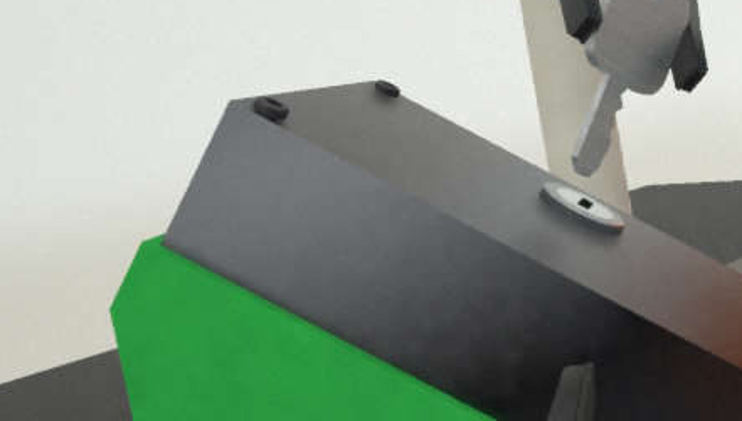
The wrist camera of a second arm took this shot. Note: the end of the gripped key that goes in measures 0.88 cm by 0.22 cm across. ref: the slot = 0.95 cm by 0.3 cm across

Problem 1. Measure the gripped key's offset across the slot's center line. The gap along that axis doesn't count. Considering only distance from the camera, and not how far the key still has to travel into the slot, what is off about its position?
It is too close to the camera

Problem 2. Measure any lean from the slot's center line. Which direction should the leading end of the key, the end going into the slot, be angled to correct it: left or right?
left

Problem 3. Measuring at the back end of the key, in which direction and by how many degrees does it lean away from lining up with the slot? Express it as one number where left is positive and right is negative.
+6°

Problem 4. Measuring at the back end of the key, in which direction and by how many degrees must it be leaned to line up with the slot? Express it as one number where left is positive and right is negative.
-6°

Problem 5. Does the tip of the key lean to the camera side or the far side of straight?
It leans to the camera side, by 16°.

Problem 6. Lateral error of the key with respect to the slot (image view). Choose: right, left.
Left

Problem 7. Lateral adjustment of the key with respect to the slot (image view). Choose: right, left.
Right
